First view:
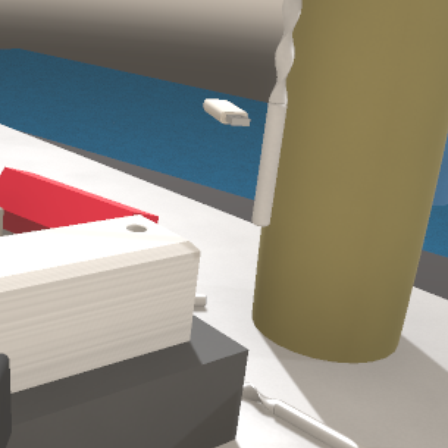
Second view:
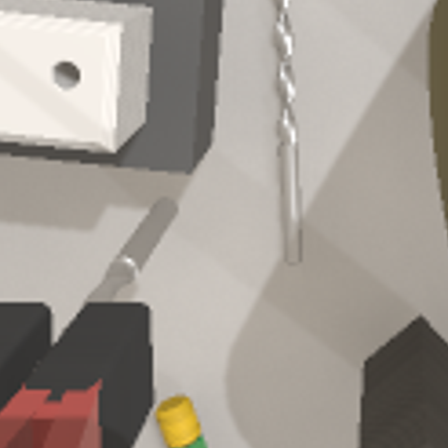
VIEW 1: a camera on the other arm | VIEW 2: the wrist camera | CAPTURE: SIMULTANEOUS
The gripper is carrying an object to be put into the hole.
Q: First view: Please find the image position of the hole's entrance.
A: (136, 228)

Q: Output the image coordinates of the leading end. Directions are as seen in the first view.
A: (260, 224)

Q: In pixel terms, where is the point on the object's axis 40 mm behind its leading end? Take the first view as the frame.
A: (287, 35)

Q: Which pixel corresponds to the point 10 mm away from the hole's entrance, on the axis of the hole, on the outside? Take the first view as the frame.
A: (140, 184)

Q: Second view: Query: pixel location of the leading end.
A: (166, 208)

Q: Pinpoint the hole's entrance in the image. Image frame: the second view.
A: (65, 75)

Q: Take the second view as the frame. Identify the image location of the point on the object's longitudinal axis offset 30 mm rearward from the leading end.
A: (115, 282)

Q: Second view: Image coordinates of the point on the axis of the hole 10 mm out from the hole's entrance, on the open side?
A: (44, 88)

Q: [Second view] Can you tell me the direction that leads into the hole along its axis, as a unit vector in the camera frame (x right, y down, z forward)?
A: [0.00, -0.19, 0.98]

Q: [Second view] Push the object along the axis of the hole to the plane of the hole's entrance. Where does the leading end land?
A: (172, 198)

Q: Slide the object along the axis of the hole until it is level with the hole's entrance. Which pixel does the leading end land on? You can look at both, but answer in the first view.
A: (257, 245)

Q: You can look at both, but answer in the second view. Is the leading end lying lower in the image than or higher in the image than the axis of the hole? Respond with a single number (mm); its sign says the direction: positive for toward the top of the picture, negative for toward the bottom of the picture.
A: -20.6

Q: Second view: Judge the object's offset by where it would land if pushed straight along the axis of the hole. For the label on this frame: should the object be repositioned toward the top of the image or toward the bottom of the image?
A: Top
